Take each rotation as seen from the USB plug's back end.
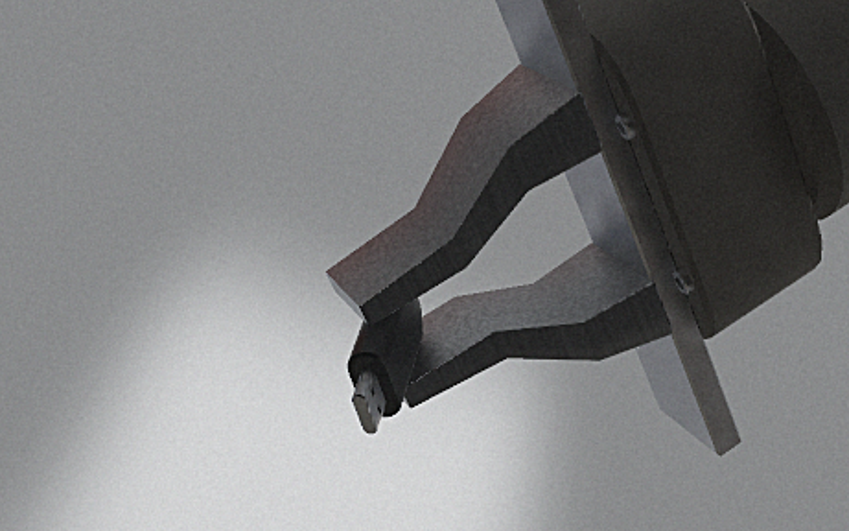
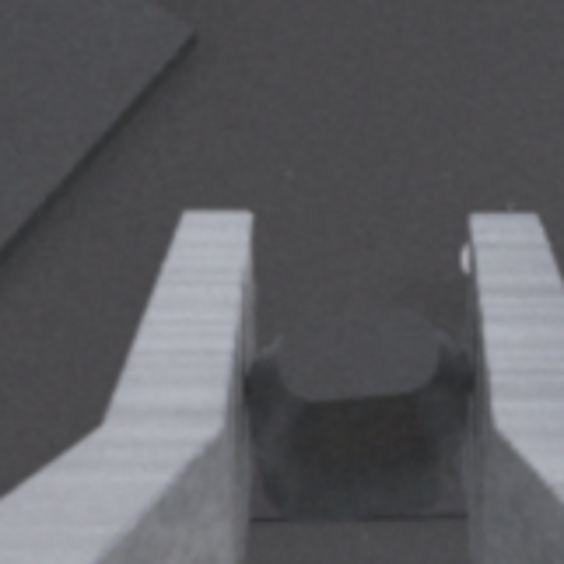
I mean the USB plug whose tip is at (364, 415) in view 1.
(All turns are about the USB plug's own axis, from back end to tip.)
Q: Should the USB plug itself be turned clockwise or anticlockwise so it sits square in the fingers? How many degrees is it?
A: clockwise, 5.8°
